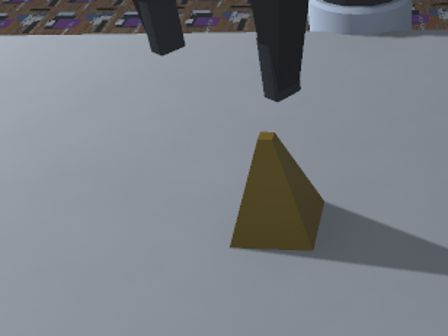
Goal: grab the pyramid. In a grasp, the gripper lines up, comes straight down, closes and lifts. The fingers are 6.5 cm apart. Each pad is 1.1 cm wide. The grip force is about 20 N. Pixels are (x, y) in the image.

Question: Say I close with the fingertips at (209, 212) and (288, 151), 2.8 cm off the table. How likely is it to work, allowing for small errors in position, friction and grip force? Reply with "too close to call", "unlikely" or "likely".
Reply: too close to call
